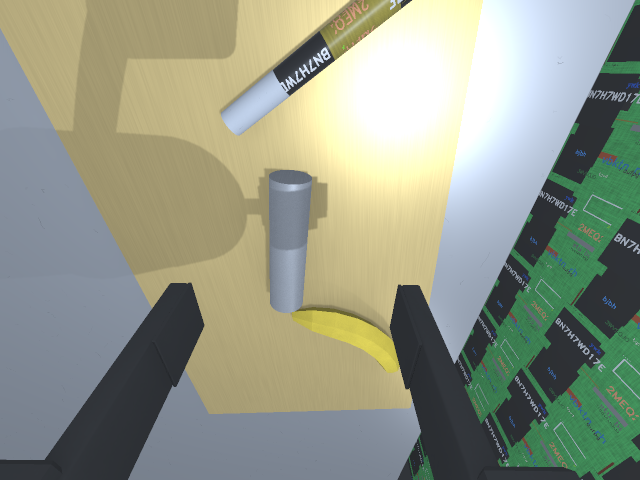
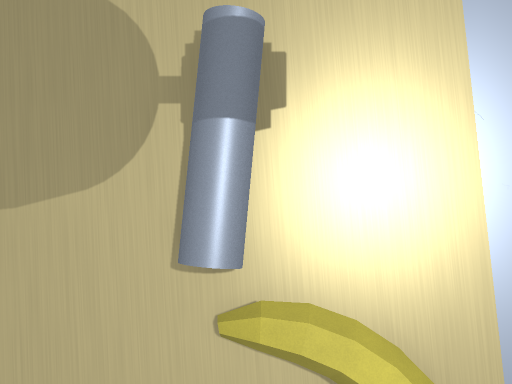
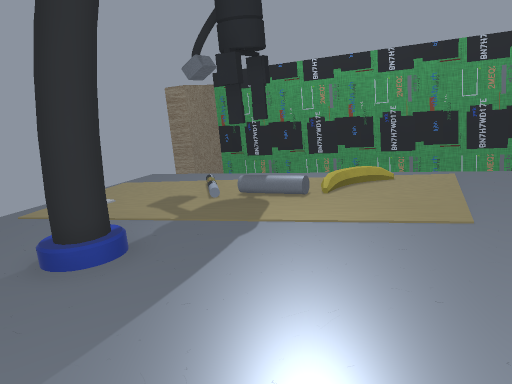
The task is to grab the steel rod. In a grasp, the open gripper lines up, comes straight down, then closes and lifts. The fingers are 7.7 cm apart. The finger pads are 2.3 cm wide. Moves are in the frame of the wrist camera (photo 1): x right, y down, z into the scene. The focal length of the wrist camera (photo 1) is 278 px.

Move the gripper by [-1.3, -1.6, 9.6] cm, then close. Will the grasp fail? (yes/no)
yes

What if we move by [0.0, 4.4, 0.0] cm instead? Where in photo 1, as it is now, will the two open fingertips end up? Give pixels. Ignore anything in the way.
[198, 416] and [393, 419]

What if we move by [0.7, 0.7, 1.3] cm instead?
[228, 313] and [402, 315]
